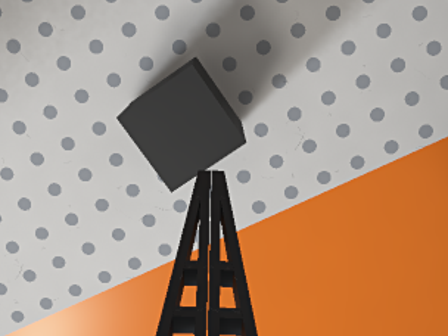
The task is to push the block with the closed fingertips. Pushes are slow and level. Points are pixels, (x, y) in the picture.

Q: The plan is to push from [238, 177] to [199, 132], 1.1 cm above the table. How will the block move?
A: It slides along with almost no turn.
